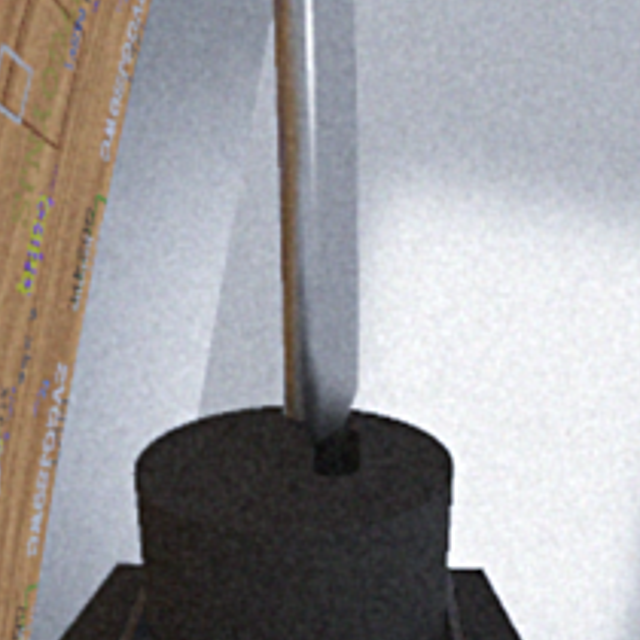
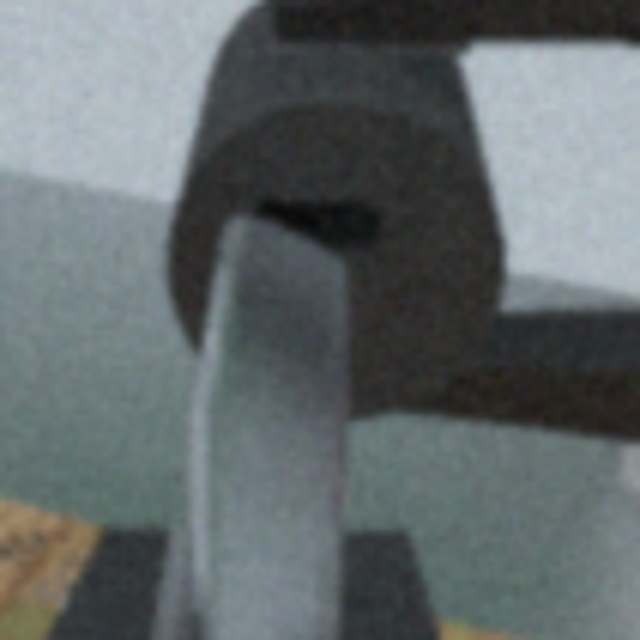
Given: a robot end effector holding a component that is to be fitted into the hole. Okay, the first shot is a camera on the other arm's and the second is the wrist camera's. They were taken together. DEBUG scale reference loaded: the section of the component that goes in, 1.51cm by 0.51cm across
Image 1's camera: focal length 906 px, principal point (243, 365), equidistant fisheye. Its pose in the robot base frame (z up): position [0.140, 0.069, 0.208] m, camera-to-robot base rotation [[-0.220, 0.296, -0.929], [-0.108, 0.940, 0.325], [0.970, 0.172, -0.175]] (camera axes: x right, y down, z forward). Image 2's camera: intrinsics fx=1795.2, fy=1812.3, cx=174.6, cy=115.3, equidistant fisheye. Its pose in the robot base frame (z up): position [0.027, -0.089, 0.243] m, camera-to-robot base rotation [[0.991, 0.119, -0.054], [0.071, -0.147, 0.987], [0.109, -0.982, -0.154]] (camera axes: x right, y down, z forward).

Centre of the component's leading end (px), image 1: (323, 429)
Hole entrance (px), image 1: (335, 450)
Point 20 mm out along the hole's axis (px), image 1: (335, 297)
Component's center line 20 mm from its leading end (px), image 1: (321, 279)
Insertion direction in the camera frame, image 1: [0.03, 0.95, 0.30]
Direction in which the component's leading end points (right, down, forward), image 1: [0.03, 0.95, 0.30]
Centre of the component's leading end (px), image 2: (285, 244)
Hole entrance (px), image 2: (313, 225)
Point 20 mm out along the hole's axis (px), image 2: (310, 291)
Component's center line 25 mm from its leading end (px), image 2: (279, 330)
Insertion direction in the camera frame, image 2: [0.09, -0.29, 0.95]
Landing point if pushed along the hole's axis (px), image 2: (285, 239)
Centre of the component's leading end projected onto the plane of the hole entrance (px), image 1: (323, 440)
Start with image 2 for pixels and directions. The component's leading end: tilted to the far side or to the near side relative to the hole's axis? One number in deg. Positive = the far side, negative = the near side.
0
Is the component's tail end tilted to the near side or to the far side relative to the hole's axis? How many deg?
0°
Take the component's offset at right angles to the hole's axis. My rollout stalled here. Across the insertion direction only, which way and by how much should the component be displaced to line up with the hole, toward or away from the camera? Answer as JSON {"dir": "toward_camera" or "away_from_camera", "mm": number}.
{"dir": "toward_camera", "mm": 1.9}
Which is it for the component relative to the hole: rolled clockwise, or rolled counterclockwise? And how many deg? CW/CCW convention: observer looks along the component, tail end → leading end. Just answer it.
Clockwise, 26°
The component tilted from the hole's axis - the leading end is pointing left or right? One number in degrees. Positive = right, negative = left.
0
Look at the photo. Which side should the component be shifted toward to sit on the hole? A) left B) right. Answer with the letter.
B
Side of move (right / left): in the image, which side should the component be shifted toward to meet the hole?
Right
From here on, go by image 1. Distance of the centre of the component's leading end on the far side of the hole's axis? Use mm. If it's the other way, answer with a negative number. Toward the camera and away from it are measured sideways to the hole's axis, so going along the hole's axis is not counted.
3.3
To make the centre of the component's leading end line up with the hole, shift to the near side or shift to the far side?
Near side
